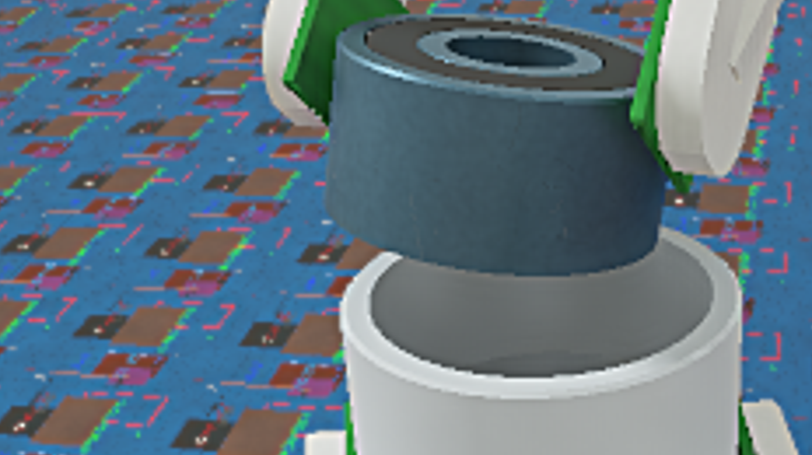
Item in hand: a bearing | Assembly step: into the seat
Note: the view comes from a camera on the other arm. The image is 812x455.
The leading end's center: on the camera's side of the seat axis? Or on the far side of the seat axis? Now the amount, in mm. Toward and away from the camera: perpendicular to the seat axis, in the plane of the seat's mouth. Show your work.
Leading end at (491,213), seat at (540,290)
Gap along the axis ≈ 5.6 mm
Pushed straight in, it lands at (495,271)
Its miss has a component of 21.2 px away from the camera
Scale that way ≈ 5.23 px/mm
Offset = 21.2 / 5.23 = 4.1 mm
So: 4.1 mm to the far side

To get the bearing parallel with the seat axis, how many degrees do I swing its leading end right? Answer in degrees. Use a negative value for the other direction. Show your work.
Leading end at (491,213)
10 mm back along its center line: (505,100)
If it were straight, that would be at (485,103)
The difference has a component of 20.0 px right
At about 12.09 px/mm, that's 20.0 / 12.09 = 1.7 mm
Its back end leans asin(1.7 / 10) = 10° that way, so its leading end points left
So: +10

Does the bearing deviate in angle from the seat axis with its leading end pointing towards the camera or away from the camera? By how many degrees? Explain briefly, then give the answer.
If it were straight, the bearing would be seen about 66° from end-on
It's seen about 71° from end-on
Its back end leans 71 - 66 = 5° away from the camera, so its leading end points towards the camera
So: 5° towards
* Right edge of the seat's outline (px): (712,282)
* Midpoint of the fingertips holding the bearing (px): (484,137)
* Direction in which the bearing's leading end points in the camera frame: [-0.11, 0.89, 0.44]
